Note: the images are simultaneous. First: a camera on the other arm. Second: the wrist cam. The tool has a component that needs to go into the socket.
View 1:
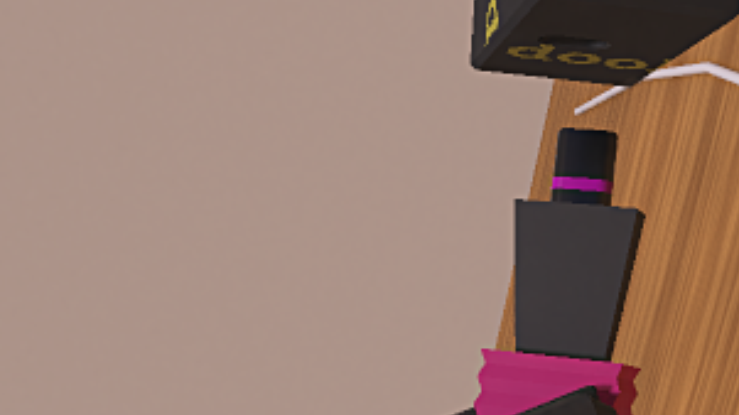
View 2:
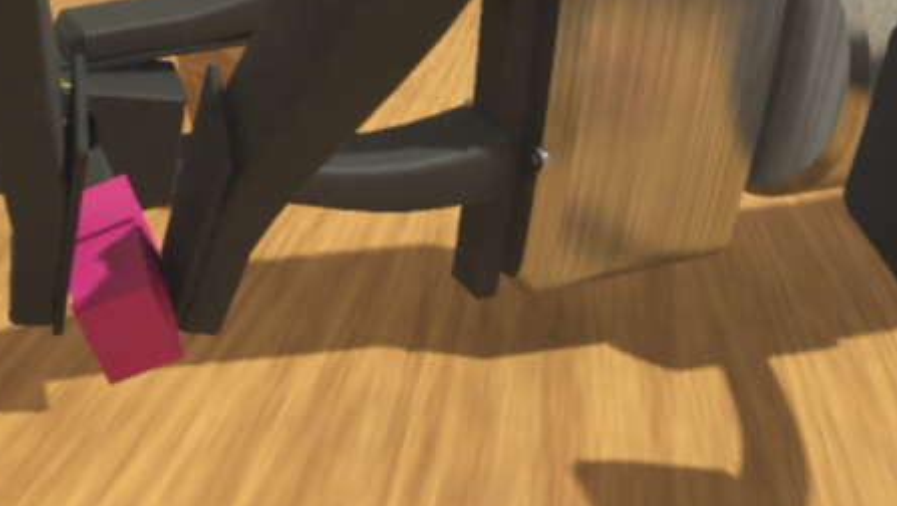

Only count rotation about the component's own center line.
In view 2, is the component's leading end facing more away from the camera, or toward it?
Away
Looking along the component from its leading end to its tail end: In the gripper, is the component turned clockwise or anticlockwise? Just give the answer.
Clockwise
